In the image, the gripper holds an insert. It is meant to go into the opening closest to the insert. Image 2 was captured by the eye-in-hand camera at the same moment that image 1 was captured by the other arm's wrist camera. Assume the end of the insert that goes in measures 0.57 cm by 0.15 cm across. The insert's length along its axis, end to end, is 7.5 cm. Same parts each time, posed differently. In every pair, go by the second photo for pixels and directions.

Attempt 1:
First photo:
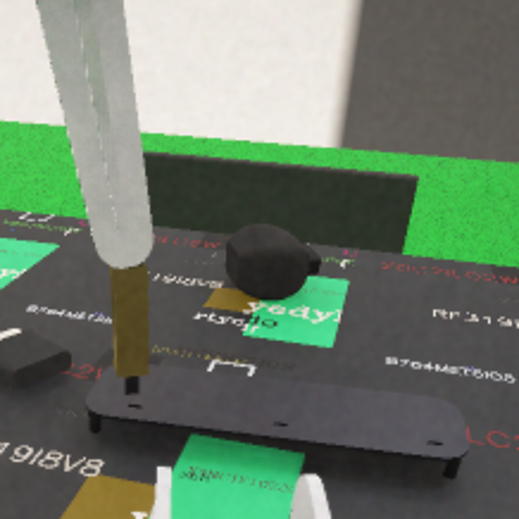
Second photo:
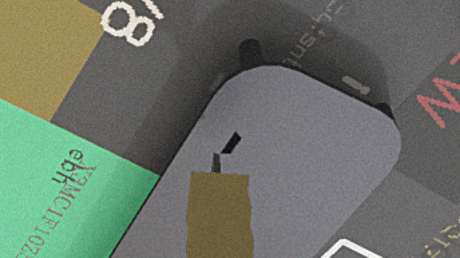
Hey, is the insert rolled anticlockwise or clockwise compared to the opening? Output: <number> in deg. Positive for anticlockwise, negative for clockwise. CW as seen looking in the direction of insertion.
23

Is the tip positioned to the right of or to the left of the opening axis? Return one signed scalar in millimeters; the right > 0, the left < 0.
-4.0

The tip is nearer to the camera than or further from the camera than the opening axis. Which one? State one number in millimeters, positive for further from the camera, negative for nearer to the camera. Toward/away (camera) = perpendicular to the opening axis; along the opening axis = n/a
-2.6
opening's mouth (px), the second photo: [231, 144]

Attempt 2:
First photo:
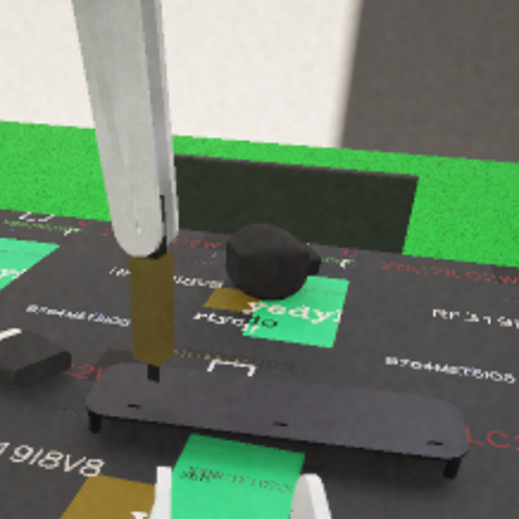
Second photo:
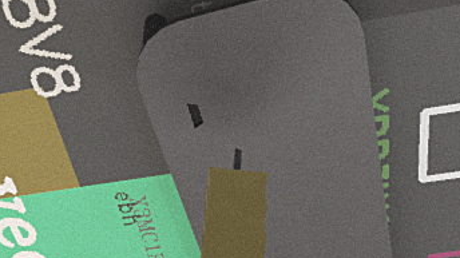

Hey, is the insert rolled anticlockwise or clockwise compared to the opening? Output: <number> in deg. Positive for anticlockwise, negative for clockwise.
-20

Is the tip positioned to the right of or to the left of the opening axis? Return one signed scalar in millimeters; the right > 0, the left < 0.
8.9

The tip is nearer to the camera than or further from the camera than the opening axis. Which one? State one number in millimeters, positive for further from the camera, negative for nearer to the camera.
4.6
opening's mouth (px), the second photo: [195, 115]
